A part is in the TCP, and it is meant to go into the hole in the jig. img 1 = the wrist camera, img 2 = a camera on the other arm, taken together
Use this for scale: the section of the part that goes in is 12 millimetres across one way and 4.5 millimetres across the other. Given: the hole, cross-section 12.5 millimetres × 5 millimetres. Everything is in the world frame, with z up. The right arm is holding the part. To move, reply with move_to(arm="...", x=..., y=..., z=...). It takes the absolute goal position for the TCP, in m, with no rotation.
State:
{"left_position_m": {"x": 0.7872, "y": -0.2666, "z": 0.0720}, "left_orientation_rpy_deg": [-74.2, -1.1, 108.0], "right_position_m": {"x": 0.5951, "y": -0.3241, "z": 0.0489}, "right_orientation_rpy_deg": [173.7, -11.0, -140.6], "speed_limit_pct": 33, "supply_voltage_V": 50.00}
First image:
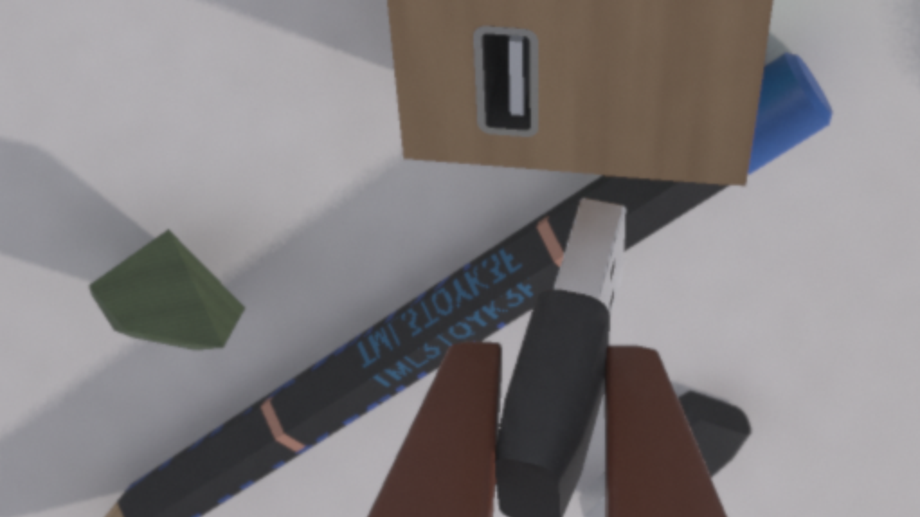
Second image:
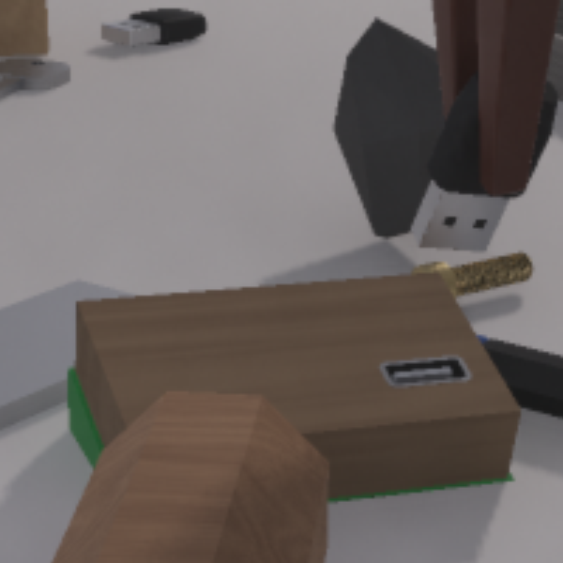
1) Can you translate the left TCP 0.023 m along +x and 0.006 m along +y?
move_to(arm="left", x=0.8102, y=-0.2606, z=0.0720)
